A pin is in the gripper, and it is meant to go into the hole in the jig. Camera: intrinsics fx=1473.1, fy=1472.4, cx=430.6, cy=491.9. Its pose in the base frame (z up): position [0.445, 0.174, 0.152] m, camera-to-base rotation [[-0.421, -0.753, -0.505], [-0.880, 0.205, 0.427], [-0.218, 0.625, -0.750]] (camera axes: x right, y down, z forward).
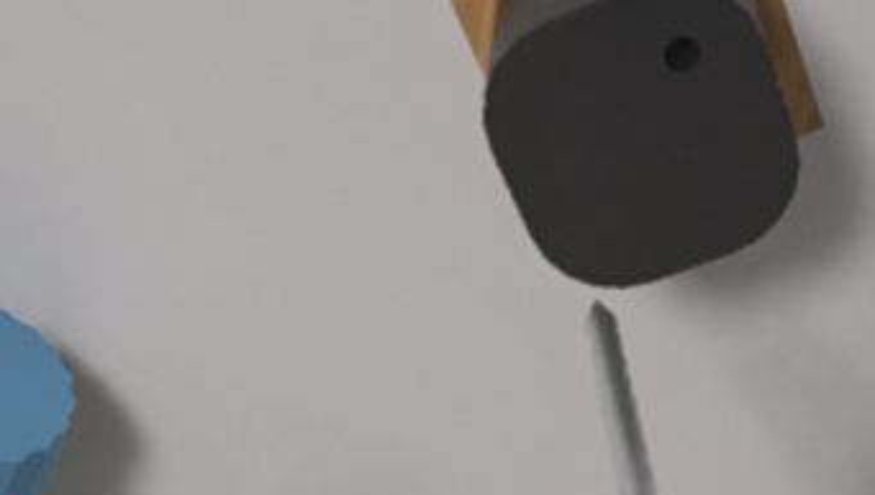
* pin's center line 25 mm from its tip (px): x=627, y=448
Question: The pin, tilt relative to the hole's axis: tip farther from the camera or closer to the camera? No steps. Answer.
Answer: farther
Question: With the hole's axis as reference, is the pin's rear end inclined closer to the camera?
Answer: yes
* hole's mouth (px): x=682, y=54
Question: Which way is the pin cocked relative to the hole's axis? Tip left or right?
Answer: left
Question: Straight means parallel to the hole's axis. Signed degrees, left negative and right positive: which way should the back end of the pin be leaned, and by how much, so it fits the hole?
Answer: -5°
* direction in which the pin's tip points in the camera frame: [0.00, -0.55, 0.84]
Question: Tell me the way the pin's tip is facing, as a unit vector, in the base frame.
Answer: [-0.01, 0.25, -0.97]
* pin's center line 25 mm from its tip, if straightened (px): x=599, y=462
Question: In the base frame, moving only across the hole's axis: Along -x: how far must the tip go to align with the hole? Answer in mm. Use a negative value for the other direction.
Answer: -14.5
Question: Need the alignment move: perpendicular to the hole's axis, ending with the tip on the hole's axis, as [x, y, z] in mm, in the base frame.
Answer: [14.5, -13.5, -2.1]
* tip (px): x=596, y=301
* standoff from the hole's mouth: 10.3 mm
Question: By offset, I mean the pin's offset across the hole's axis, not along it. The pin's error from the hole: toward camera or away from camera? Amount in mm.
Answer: Away from camera, 17.7 mm.
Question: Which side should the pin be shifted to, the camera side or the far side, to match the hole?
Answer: The camera side, 17.7 mm.
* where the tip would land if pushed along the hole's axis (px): x=595, y=249
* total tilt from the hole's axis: 5 deg
